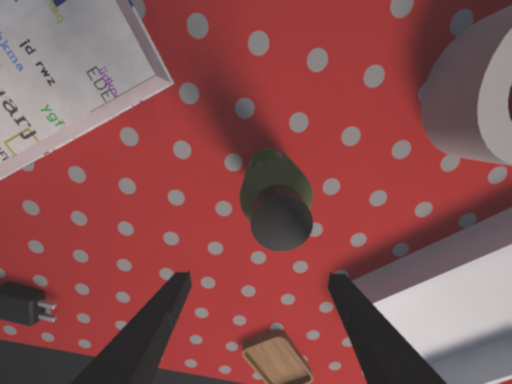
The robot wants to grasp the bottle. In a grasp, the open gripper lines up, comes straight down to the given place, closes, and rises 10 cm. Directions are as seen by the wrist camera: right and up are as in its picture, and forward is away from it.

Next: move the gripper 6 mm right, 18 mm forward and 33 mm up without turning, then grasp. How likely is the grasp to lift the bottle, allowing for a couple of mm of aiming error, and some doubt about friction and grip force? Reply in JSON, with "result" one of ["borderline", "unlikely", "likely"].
{"result": "likely"}
